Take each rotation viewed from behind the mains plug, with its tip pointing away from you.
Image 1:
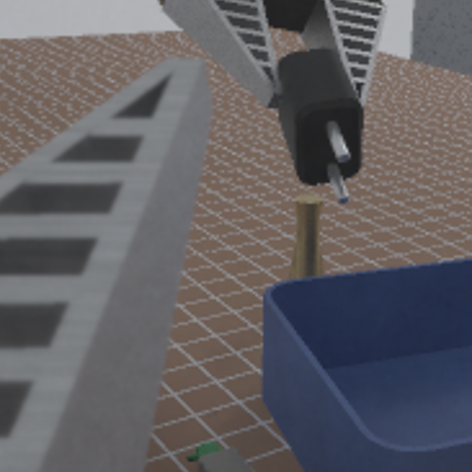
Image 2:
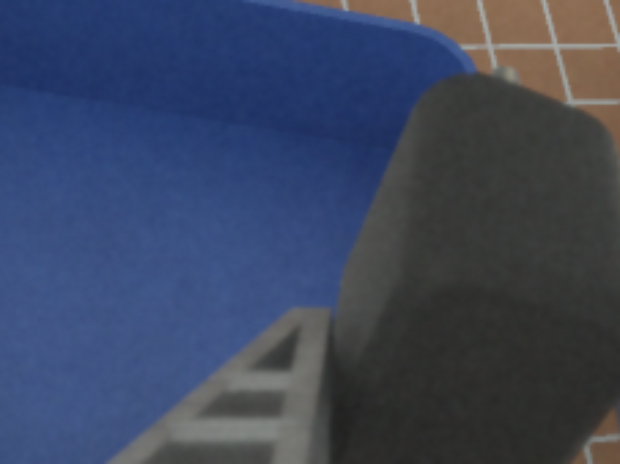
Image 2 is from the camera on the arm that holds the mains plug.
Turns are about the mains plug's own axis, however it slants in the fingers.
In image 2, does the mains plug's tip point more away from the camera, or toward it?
away

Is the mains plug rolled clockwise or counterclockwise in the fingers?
clockwise

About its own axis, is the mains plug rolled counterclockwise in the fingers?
no
